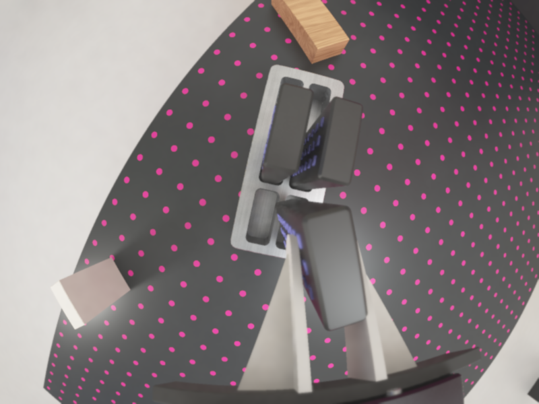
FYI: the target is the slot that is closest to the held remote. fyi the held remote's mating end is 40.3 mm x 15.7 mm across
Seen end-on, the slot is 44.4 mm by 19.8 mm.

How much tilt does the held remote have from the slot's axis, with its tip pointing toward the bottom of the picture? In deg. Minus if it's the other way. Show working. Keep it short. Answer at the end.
Tip at [290, 225]
50 mm back along its center line: [300, 235]
If it were straight, that would be at [300, 235]
The difference has a component of 0.0 px toward the bottom of the picture
At about 1.64 px/mm, that's 0.0 / 1.64 = 0.0 mm
Its rear end leans asin(0.0 / 50) = 0° that way
Final answer: 0
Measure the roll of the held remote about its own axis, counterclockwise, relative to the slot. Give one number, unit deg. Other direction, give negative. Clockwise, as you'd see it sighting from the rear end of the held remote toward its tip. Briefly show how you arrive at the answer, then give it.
Across its tip, its midline runs from [282, 227] to [298, 223]
Matched to the slot, that would run from [282, 223] to [298, 226]
So it's rolled about 26° counterclockwise
Final answer: 26
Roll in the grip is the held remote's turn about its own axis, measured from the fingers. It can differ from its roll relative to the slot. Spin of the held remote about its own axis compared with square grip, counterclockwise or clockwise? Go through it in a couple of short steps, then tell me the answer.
Across its tip, its midline runs from [282, 227] to [298, 223]
Square in the fingers, that would run from [281, 225] to [298, 225]
So it's rolled about 13° counterclockwise
Final answer: counterclockwise
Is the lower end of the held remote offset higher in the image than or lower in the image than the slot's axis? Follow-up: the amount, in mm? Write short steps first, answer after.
Tip at [290, 225], slot at [292, 223]
Gap along the axis ≈ 1.8 mm
Pushed straight in, it lands at [289, 225]
Its miss has a component of 1.4 px toward the bottom of the picture
Scale that way ≈ 1.24 px/mm
Offset = 1.4 / 1.24 = 1.1 mm
Final answer: 1.1 mm lower
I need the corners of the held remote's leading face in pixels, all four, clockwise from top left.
[276, 204], [292, 200], [303, 245], [287, 249]
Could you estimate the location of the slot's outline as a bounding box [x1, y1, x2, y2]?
[274, 193, 310, 252]
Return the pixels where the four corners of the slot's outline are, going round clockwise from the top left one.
[286, 193], [310, 199], [298, 252], [274, 247]
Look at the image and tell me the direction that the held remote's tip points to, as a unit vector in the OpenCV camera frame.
[-0.04, -0.03, 1.00]
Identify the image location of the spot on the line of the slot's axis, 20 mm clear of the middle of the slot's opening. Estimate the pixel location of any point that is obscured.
[296, 226]
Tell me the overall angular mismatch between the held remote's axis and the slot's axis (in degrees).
0
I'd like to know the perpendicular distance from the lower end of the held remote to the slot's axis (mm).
2.4
